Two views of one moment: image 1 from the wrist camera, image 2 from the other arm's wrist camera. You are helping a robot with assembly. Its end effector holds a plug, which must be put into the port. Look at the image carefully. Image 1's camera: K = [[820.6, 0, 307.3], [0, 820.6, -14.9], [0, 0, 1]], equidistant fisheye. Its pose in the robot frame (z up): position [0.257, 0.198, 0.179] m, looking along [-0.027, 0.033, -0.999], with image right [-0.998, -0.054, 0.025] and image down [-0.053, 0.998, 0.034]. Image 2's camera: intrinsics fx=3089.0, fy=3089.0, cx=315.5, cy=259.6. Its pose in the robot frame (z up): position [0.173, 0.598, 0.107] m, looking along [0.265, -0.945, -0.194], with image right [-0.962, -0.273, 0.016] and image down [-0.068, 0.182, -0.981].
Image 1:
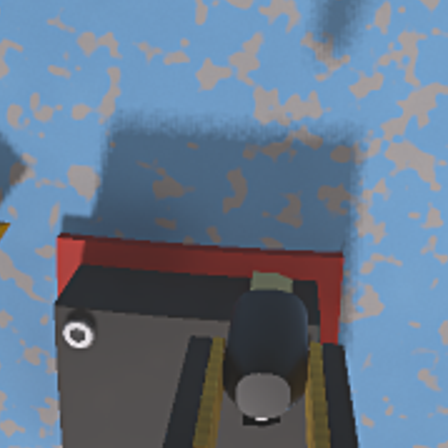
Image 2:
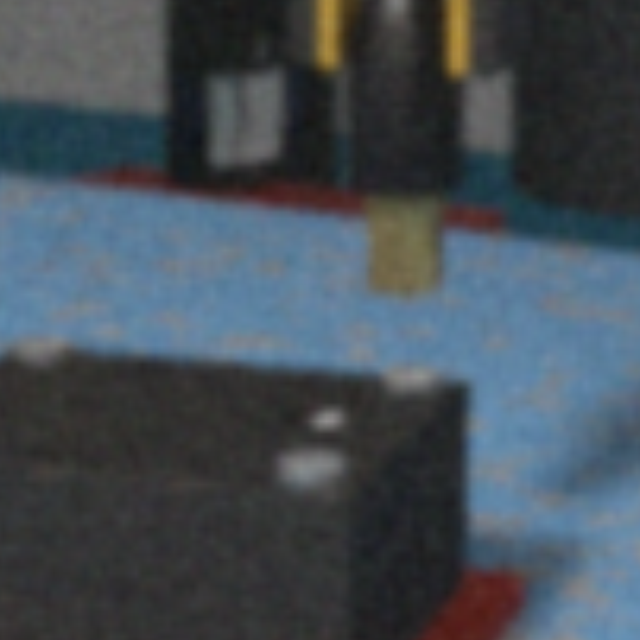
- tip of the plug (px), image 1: [271, 291]
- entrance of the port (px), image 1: [262, 409]
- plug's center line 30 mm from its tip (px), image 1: [264, 377]
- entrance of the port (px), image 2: [326, 414]
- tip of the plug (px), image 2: [408, 287]
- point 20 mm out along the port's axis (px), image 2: [329, 229]
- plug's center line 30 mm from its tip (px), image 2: [405, 31]
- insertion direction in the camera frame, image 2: [-0.02, 0.98, 0.19]
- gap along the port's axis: 8 mm
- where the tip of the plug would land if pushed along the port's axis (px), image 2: [406, 353]
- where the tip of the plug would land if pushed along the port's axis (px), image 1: [272, 275]

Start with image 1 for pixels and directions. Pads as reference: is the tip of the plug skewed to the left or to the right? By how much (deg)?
right, 1°

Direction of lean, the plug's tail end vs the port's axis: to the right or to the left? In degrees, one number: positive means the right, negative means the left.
-1

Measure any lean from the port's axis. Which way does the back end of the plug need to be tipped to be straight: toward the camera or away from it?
The back end needs to be tipped toward the camera.

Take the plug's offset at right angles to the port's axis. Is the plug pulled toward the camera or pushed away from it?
pulled

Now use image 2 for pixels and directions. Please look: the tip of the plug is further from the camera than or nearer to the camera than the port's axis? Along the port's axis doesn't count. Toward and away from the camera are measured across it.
further

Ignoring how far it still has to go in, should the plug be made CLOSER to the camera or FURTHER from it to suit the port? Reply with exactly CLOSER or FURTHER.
CLOSER
